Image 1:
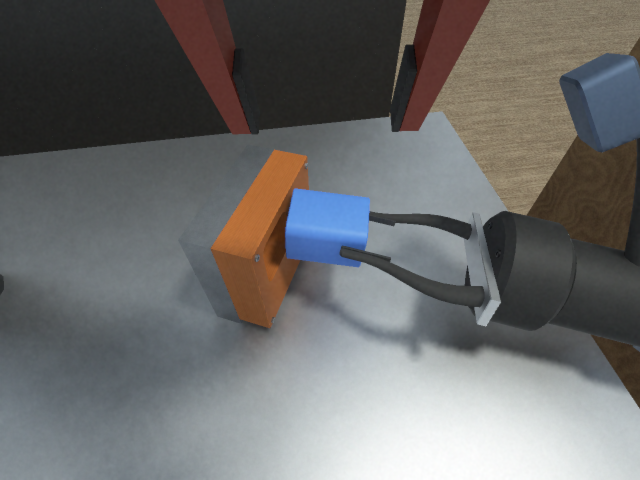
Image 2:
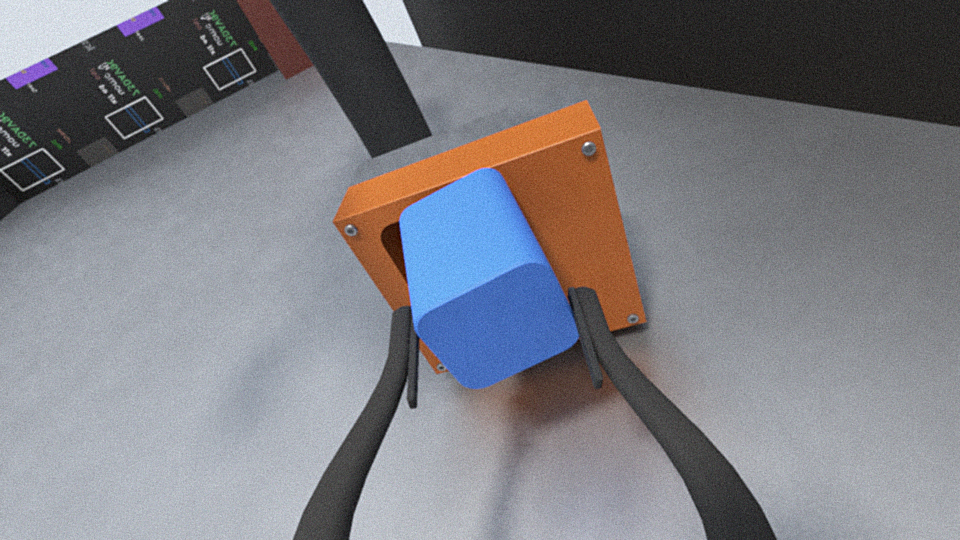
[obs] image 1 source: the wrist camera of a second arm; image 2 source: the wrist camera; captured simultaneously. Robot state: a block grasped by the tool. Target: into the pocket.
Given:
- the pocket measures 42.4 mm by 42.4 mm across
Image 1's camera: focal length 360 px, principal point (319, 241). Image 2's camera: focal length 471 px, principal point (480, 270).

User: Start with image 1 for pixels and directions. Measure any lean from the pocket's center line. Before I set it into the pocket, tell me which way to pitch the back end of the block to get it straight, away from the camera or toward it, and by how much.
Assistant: Toward the camera by 11°

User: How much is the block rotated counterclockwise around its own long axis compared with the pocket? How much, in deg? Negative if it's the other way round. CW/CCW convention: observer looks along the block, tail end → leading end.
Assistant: 4

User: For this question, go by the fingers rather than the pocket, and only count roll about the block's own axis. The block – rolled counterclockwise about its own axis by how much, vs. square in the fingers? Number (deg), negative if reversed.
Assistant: 20
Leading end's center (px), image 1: (290, 223)
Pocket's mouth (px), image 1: (277, 247)
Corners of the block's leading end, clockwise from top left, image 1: (294, 185), (294, 218), (286, 260), (284, 229)
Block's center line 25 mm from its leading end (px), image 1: (323, 228)
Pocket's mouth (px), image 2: (444, 254)
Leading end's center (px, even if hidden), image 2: (467, 229)
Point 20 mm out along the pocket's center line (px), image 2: (440, 286)
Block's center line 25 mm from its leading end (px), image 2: (481, 269)
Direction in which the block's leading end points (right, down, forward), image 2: [-0.21, -0.61, 0.77]
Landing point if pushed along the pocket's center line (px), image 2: (467, 221)
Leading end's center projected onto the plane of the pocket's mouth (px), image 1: (283, 222)
